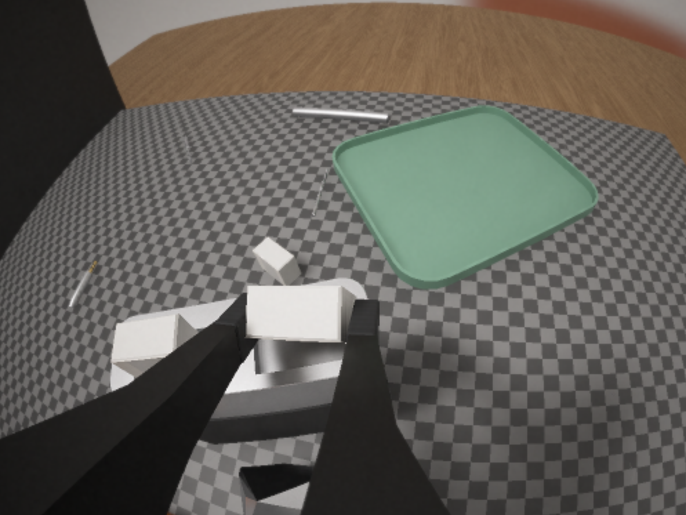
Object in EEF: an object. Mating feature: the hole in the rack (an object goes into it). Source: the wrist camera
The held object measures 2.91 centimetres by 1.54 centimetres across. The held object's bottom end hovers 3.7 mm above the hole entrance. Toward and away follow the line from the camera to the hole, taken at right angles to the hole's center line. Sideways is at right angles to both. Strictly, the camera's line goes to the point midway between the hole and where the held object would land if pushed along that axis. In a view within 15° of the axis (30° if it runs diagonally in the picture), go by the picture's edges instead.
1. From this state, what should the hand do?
Swing the object's top 15 deg to the right and 16 deg away from the viewer, pivoting on its bottom. Roll it 14 deg anticlockwise, as seen from its top. Move the object 8 mm to the left. Then guide it straight in.

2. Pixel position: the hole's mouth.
(300, 338)

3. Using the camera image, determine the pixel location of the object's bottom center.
(315, 319)

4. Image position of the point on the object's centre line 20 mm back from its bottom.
(293, 313)

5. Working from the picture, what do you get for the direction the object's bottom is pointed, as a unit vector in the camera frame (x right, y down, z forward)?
[0.08, 0.30, 0.95]

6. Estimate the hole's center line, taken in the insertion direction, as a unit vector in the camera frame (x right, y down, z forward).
[0.01, 0.63, 0.77]

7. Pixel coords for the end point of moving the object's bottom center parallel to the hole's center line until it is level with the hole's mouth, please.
(317, 324)
